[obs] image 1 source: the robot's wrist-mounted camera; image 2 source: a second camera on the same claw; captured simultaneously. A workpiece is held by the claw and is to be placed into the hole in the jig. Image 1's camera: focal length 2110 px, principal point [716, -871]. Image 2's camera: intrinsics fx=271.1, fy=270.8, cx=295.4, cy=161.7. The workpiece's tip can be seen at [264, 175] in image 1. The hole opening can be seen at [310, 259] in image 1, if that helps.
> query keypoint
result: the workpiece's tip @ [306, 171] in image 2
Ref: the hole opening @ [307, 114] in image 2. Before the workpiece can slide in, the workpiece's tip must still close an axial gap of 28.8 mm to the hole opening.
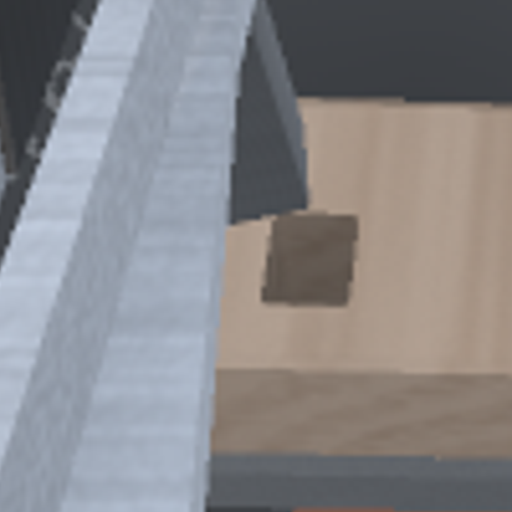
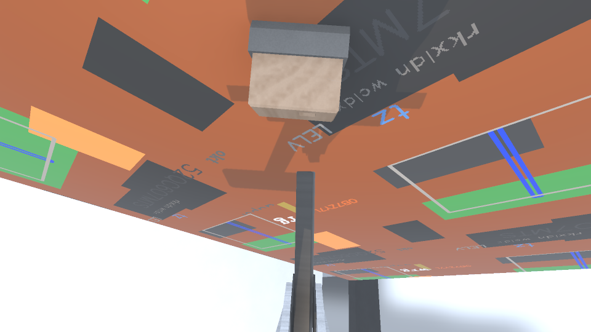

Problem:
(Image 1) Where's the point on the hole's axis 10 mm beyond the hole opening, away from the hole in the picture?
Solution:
[304, 218]
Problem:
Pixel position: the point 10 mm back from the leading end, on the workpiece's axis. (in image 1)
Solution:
[248, 129]
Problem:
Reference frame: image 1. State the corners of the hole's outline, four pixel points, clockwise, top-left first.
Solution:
[273, 212], [360, 214], [349, 307], [259, 305]
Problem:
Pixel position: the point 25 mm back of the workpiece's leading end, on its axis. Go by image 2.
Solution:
[305, 222]
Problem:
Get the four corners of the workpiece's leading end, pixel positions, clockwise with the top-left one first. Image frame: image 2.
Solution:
[297, 171], [311, 171], [314, 171], [300, 171]
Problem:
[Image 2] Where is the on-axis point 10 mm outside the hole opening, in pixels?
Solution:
[305, 134]
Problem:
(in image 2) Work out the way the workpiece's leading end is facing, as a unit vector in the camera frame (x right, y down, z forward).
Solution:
[0.02, -1.00, 0.04]
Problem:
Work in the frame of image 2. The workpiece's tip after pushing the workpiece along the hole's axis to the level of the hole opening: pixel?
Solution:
[311, 113]
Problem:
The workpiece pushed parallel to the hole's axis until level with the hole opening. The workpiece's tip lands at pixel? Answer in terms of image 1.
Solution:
[285, 297]
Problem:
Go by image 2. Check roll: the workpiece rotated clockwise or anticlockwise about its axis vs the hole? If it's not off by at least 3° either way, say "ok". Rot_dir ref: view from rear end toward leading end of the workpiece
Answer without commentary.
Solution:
anticlockwise
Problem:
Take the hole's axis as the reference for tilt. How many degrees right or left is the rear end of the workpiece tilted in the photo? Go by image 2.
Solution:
4° right.
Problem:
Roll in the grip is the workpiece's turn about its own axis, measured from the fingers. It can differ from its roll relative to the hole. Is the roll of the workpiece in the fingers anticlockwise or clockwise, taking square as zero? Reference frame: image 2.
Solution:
anticlockwise
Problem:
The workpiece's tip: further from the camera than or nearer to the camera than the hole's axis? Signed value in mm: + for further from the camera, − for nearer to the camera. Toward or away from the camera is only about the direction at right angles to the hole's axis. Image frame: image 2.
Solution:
-3.7
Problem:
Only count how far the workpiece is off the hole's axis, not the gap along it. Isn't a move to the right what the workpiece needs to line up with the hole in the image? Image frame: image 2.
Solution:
No
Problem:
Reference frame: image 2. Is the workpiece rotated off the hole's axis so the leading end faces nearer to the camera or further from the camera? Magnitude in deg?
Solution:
1° further
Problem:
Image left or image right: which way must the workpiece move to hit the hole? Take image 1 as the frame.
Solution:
Image right
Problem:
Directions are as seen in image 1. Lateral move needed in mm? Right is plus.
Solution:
3.0 mm
